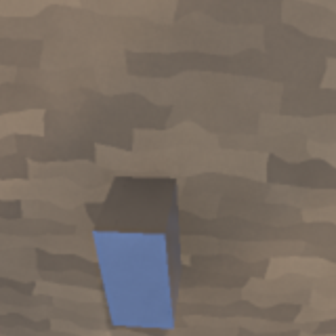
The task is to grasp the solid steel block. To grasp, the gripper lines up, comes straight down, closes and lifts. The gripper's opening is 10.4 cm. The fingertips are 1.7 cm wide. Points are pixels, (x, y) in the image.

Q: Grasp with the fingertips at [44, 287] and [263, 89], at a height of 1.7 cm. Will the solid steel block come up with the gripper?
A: No.
